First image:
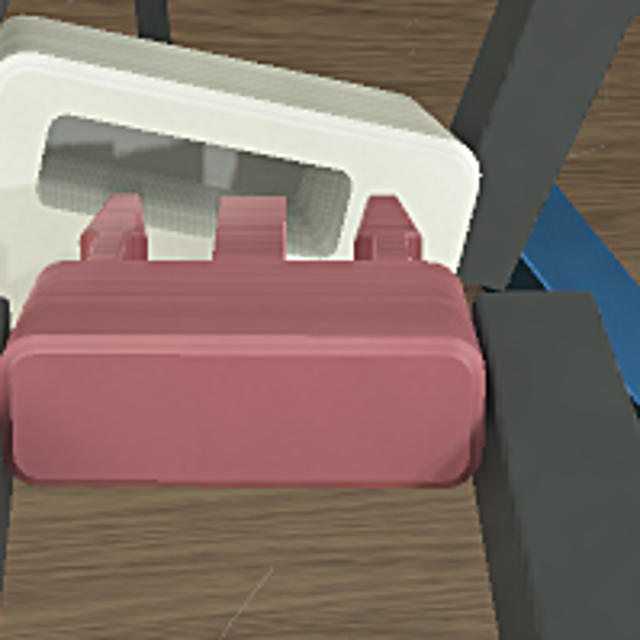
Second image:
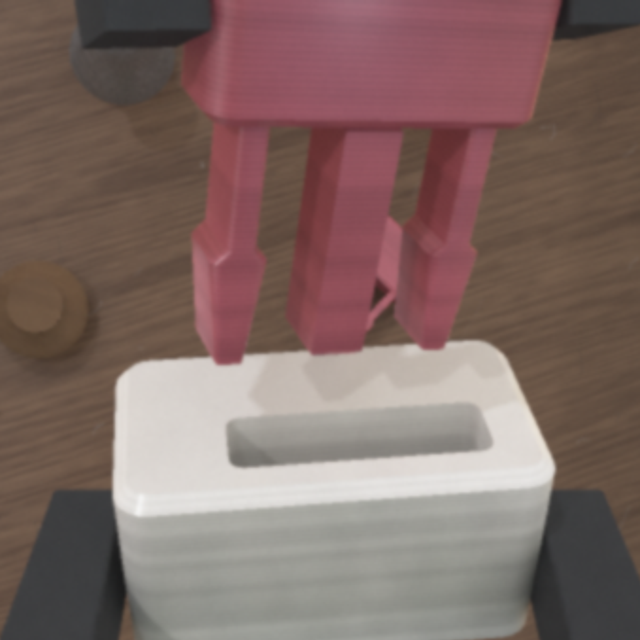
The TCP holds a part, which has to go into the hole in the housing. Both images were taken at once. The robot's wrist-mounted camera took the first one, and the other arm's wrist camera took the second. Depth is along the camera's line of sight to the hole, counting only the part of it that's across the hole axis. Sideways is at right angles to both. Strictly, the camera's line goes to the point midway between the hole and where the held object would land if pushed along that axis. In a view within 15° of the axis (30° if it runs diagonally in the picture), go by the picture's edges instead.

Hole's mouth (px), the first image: x=195, y=188
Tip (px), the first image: x=253, y=237
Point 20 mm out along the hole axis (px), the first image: x=219, y=245
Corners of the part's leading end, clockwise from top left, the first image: x=108, y=193, x=399, y=194, x=397, y=280, x=110, y=279
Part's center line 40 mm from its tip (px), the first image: x=241, y=406
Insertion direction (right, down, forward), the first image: [-0.12, -0.25, 0.96]
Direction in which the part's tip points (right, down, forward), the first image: [0.03, -0.27, 0.96]
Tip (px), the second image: x=322, y=337
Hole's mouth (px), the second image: x=358, y=434
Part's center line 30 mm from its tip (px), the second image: x=371, y=37
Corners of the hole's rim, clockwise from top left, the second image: x=224, y=418, x=477, y=401, x=497, y=450, x=229, y=469
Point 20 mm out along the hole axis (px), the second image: x=364, y=273
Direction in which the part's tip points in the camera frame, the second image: [-0.13, 0.81, 0.57]
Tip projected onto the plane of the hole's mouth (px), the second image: x=320, y=433
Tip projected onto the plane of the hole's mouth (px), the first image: x=236, y=202
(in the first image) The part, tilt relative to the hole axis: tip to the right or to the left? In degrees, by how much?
Right, 8°
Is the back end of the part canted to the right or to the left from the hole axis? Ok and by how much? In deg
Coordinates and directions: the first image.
Left, 8°
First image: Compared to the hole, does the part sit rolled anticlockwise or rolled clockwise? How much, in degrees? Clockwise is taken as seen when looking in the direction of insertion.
Anticlockwise, 14°
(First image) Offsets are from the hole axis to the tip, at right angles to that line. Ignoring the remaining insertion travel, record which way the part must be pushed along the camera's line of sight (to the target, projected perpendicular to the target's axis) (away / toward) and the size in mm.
Toward, 2.9 mm
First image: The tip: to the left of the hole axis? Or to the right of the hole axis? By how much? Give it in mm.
Right, 3.0 mm
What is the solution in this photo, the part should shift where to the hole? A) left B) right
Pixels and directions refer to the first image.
A
